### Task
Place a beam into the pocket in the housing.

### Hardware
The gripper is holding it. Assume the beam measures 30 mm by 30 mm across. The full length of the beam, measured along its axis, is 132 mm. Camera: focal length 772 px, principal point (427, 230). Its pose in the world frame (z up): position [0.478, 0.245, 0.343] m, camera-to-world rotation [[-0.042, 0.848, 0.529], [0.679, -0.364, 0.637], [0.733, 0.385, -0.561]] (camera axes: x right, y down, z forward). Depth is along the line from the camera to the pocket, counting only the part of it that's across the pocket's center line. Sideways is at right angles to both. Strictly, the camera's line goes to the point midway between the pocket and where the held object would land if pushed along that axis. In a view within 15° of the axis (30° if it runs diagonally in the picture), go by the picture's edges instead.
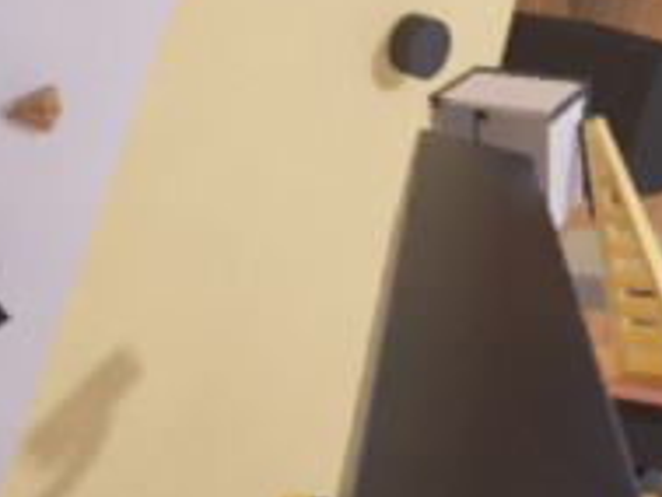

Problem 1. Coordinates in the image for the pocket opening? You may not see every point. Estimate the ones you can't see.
(488, 166)

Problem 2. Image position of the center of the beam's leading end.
(461, 197)

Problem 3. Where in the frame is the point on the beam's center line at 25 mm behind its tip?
(462, 236)

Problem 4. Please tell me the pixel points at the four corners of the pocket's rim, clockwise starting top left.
(435, 104), (541, 119), (542, 227), (443, 206)

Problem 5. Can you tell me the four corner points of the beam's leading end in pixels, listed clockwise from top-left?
(418, 125), (537, 157), (502, 264), (389, 236)

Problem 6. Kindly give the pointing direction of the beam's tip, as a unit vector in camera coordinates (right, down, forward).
[0.03, -0.38, 0.92]

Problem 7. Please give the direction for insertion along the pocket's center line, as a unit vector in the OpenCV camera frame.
[0.53, -0.46, 0.72]

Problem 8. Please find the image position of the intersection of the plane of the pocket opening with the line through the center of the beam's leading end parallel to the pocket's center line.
(496, 167)

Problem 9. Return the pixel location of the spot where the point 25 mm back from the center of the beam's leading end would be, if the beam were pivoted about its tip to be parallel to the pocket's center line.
(407, 244)

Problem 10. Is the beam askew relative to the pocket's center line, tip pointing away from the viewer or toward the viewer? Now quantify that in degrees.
28° away

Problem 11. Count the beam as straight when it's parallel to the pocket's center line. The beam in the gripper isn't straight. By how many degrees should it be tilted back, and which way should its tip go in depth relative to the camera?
28°, tip toward the camera

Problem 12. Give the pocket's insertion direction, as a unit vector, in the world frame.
[-0.03, 0.98, -0.19]

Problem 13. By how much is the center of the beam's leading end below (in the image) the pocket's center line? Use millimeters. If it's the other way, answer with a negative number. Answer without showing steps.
+1.7

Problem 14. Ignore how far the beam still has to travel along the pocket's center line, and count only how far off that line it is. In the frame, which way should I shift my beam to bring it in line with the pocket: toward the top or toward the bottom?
top

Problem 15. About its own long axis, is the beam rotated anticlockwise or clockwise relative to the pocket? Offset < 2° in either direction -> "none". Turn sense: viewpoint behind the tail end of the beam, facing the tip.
Clockwise

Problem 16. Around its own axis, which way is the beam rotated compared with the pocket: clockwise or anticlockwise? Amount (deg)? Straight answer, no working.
17° clockwise

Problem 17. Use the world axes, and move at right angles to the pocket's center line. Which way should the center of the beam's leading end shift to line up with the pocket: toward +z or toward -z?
-z
